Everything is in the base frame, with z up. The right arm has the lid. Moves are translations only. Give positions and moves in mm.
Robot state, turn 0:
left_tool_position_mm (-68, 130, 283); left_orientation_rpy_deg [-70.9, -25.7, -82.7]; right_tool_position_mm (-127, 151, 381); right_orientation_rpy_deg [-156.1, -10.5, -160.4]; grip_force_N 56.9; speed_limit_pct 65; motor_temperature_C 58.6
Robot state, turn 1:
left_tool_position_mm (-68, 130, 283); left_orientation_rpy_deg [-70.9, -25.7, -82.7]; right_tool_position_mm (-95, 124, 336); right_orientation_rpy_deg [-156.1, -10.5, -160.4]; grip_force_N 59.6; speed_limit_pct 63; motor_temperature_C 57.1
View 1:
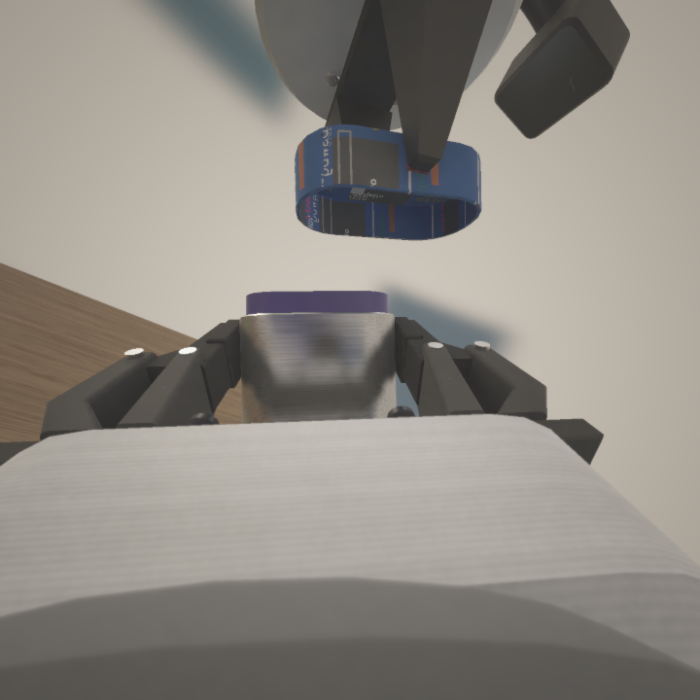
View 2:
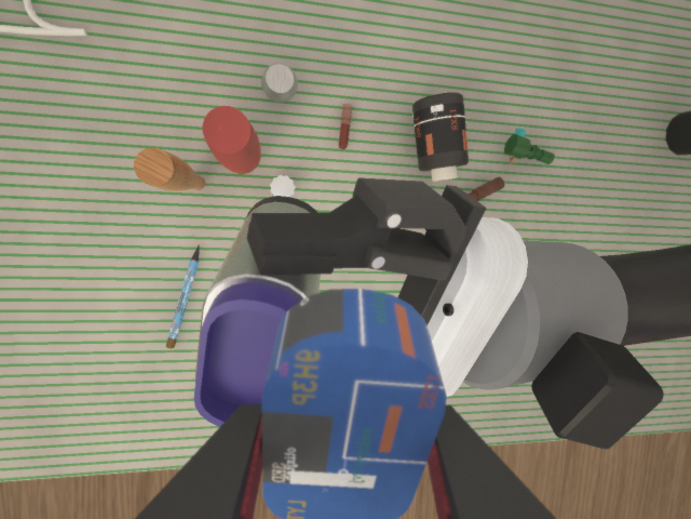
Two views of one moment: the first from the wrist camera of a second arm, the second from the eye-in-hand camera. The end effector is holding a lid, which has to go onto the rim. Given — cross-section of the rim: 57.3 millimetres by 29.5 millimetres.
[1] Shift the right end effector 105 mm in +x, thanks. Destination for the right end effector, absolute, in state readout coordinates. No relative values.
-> (10, 124, 336)
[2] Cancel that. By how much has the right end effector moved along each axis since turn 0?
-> (32, -27, -45)
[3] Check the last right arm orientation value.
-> [-156.1, -10.5, -160.4]
